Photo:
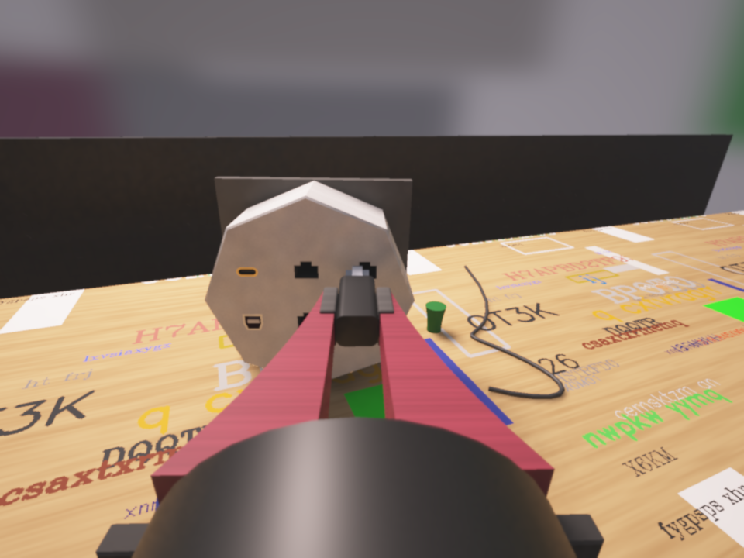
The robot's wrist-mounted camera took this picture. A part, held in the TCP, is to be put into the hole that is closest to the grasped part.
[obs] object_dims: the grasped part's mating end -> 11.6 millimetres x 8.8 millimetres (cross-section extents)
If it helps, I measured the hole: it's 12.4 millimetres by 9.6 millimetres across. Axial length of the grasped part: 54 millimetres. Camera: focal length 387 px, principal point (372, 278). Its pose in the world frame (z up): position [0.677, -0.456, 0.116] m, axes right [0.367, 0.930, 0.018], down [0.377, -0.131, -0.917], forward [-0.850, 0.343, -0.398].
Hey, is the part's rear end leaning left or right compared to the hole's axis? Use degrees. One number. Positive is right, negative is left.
0.0
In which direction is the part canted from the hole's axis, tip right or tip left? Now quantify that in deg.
0.0 degrees
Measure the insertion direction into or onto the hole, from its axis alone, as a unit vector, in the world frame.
[-0.94, 0.33, 0.00]
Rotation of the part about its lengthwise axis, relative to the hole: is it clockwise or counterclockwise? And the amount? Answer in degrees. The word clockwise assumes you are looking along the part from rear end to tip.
0.0 degrees
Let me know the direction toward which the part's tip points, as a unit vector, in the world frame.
[-0.94, 0.33, 0.00]
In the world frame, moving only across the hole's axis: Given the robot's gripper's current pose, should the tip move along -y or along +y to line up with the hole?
+y
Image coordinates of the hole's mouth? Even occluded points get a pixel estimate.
(364, 272)
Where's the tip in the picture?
(357, 275)
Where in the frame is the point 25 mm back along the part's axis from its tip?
(357, 297)
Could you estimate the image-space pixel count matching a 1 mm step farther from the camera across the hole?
1.8
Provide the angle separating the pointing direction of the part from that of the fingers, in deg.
0.0
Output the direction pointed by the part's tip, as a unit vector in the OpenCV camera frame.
[-0.03, -0.40, 0.92]
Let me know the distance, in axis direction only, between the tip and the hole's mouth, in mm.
4.7
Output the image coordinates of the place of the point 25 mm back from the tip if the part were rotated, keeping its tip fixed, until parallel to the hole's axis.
(357, 297)
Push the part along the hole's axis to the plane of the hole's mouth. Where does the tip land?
(357, 272)
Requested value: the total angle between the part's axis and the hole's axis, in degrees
0.0
